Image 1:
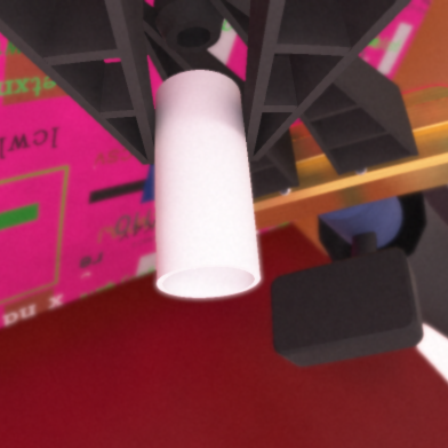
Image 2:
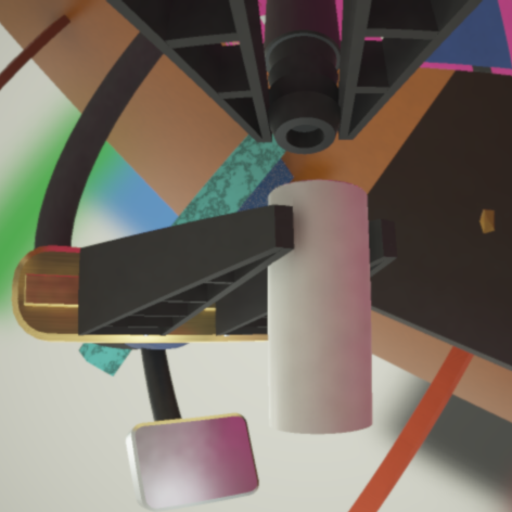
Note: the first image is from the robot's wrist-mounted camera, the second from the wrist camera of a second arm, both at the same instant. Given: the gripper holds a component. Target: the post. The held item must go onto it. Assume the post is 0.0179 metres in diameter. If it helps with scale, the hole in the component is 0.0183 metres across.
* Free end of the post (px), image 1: (193, 37)
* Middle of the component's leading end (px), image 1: (197, 98)
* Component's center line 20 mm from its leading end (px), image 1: (201, 167)
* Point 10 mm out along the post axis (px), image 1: (198, 69)
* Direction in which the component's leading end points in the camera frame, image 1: [-0.06, -0.95, 0.29]
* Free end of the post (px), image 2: (305, 136)
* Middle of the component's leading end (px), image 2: (317, 196)
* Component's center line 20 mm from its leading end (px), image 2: (319, 291)
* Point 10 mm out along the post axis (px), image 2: (306, 172)
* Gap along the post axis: 16.9 mm
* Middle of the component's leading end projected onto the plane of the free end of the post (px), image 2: (314, 133)
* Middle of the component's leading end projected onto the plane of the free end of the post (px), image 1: (188, 43)
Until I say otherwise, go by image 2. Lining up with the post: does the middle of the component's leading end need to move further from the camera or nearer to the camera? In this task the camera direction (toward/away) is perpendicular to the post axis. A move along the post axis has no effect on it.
Further
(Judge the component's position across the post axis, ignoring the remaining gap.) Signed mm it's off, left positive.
-2.2 mm
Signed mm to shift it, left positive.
2.2 mm
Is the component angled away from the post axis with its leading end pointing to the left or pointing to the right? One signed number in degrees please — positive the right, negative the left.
1.4
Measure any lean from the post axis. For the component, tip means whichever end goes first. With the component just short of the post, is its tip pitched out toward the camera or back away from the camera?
Out toward the camera
